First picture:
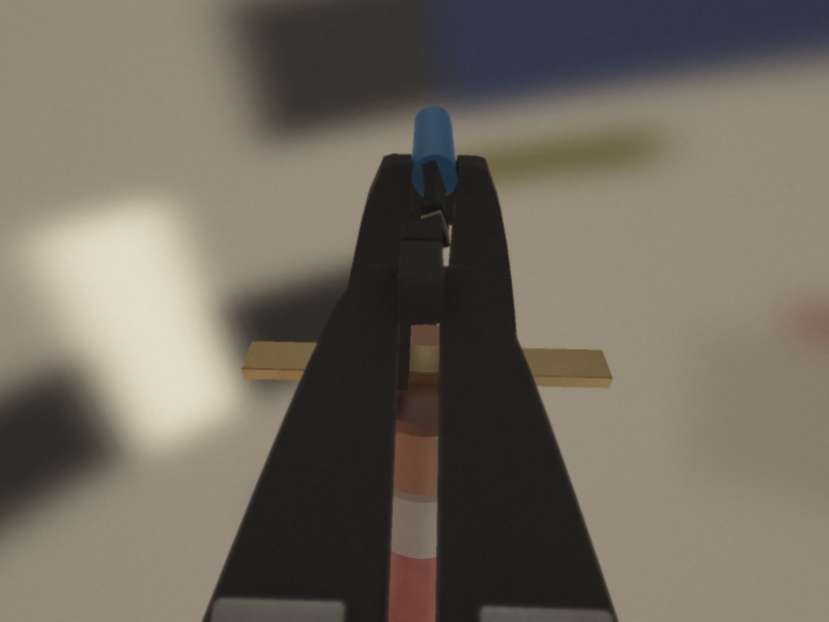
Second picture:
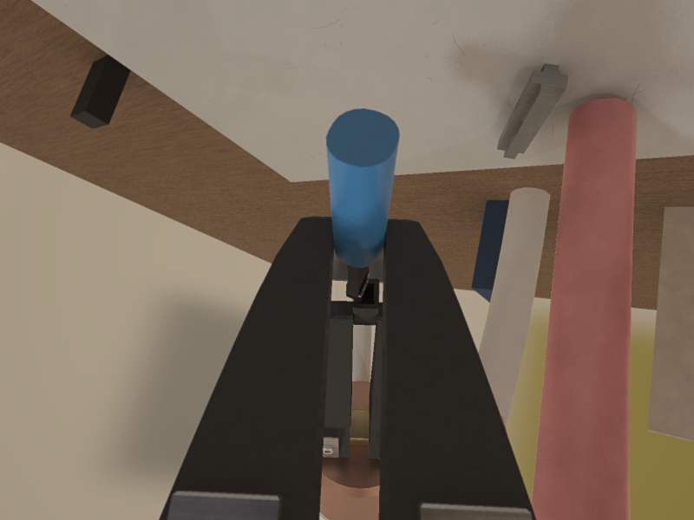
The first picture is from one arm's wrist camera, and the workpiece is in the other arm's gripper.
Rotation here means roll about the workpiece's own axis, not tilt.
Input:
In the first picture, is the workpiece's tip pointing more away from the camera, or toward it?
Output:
Toward
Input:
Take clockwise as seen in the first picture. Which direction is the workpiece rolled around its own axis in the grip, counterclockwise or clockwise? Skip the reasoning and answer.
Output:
Counterclockwise
